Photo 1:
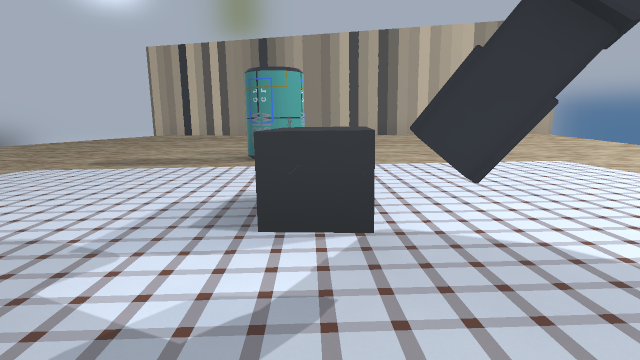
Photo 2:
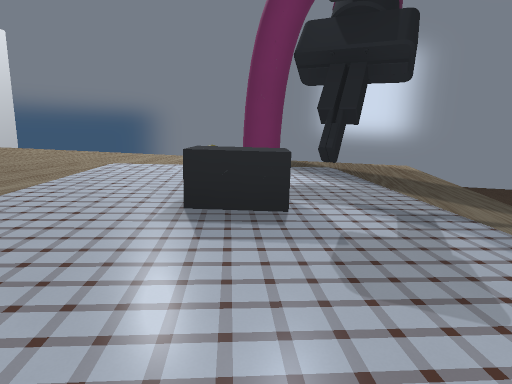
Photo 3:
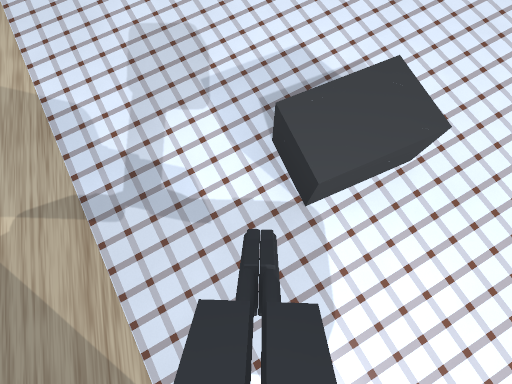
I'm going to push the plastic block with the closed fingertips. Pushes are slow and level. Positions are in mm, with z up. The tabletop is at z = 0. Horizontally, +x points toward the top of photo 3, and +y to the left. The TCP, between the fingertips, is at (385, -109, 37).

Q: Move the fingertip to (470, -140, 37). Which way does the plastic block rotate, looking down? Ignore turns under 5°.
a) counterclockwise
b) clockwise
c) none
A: b

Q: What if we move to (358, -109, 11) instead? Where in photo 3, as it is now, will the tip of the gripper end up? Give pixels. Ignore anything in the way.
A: (259, 309)

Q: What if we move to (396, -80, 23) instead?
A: (205, 234)

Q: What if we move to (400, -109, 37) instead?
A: (259, 221)
